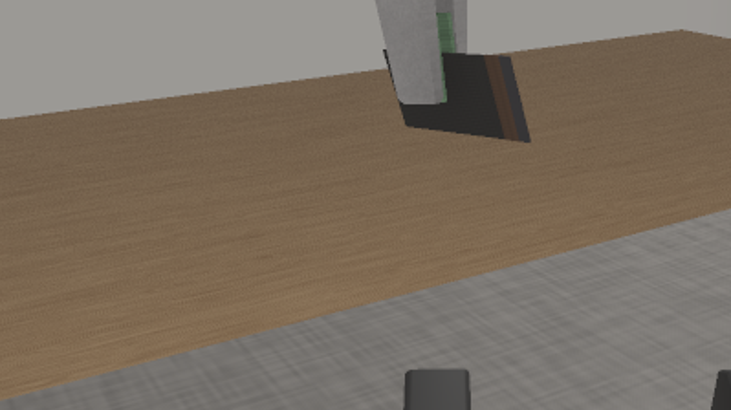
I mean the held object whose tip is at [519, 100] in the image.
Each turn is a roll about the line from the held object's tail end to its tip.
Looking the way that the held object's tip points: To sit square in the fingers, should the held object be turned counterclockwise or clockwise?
counterclockwise

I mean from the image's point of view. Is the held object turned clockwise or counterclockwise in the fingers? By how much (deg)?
counterclockwise, 16°

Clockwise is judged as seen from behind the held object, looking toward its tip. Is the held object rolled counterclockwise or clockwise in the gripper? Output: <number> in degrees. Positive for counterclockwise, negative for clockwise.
-16

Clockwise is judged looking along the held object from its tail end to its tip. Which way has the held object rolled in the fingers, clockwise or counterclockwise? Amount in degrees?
clockwise, 16°
